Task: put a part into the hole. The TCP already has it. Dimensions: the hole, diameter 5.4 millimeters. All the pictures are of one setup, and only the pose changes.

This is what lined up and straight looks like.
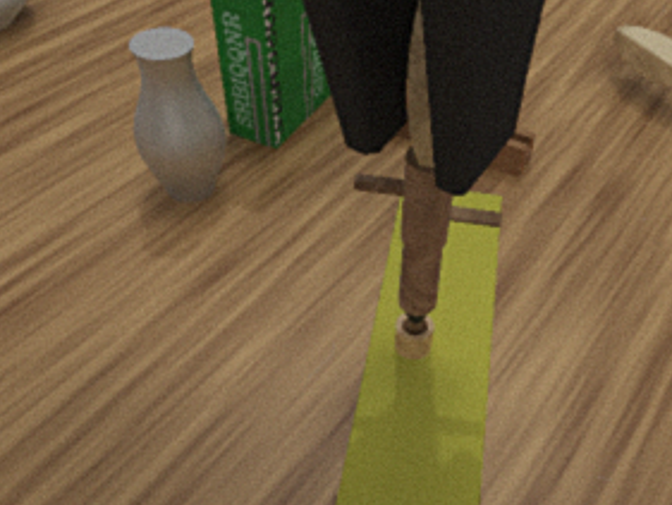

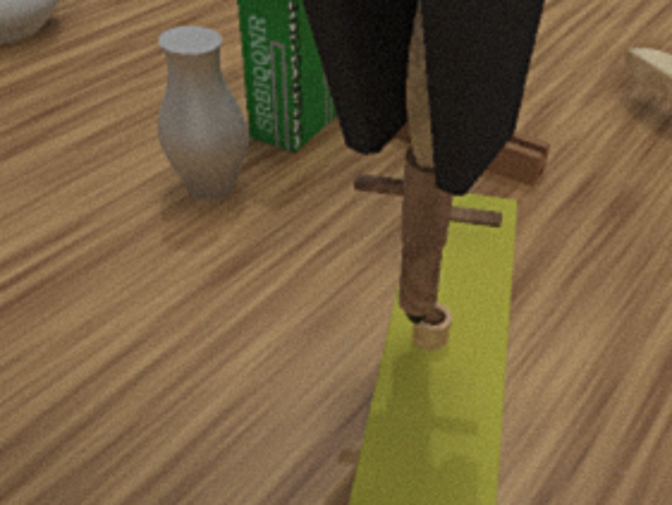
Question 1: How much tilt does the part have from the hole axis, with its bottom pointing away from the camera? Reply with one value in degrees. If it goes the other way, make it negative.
3
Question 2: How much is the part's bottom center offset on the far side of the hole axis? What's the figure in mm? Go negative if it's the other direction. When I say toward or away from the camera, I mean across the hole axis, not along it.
-2.5
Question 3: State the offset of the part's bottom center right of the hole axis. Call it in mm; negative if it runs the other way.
-3.6
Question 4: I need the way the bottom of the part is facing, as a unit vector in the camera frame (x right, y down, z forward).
[-0.07, 0.64, 0.77]

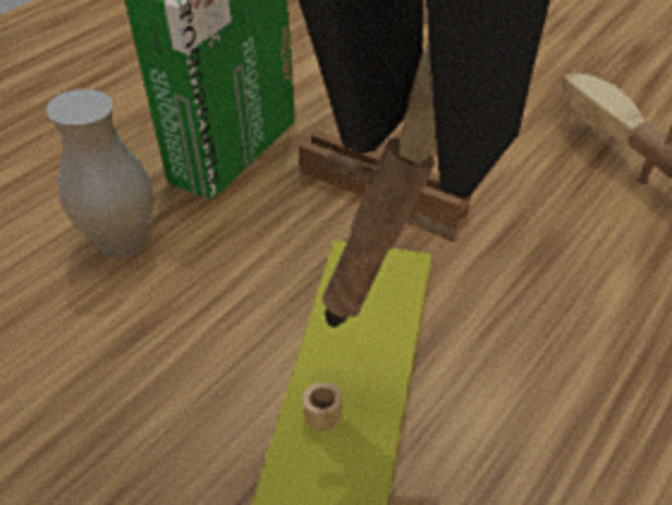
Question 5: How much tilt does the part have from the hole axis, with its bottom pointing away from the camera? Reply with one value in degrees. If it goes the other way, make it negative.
-6
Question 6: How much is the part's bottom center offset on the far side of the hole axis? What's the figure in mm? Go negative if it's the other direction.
7.5
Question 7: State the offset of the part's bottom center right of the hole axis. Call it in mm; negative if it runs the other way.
2.6
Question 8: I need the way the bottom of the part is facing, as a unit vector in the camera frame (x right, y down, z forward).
[-0.40, 0.68, 0.61]

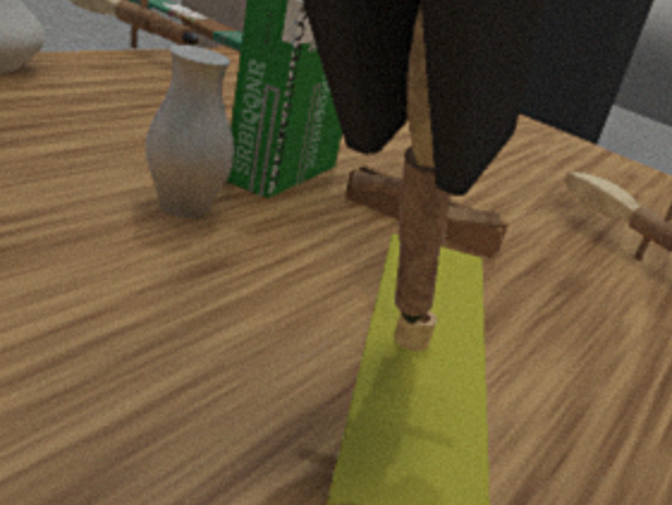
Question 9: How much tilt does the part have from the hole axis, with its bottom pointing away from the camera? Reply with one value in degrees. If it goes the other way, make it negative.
20
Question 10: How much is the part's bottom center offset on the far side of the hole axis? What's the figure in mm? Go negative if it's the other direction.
-3.7
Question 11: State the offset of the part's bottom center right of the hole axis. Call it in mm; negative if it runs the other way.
-1.2
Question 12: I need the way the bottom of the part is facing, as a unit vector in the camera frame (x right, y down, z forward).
[-0.09, 0.64, 0.77]

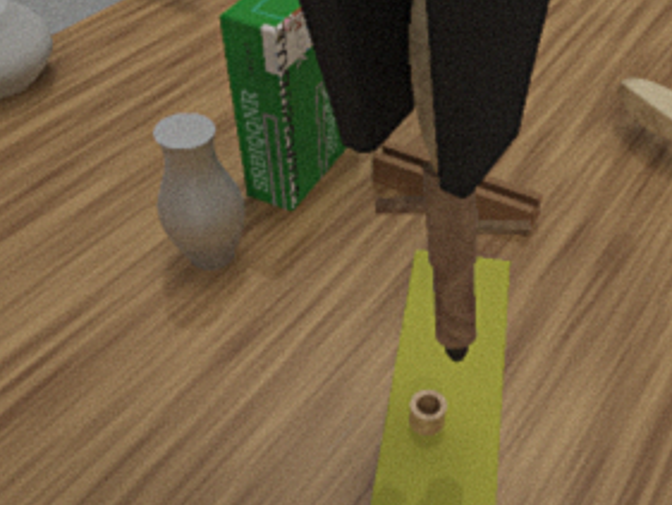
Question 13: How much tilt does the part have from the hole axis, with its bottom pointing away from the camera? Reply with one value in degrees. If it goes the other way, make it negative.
-13
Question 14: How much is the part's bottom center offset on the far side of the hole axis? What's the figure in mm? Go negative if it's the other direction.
-2.3
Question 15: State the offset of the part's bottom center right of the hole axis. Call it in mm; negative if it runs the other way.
4.6
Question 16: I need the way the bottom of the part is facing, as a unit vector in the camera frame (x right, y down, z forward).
[0.06, 0.79, 0.61]

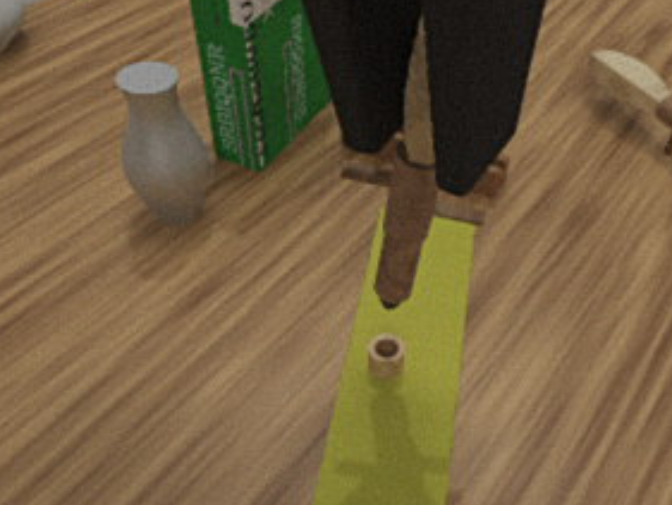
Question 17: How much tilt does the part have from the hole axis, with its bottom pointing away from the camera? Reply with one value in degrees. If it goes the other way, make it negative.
3
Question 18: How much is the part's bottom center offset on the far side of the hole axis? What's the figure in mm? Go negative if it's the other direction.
1.6
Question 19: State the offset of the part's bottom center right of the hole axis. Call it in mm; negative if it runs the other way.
0.0
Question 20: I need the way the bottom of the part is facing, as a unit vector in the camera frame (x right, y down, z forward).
[-0.17, 0.58, 0.80]

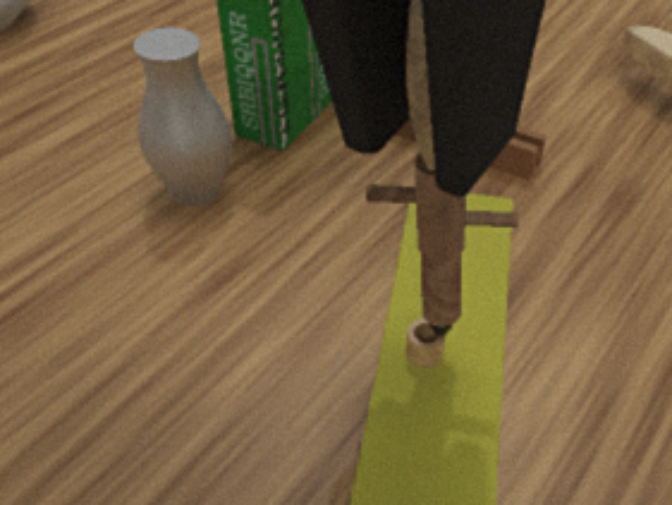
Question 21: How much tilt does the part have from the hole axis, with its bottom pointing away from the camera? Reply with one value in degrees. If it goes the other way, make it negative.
-3
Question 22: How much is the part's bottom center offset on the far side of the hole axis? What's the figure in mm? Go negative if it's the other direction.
0.7
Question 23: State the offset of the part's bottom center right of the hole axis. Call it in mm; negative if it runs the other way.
3.0
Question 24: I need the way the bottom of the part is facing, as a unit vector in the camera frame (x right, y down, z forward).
[0.02, 0.68, 0.73]
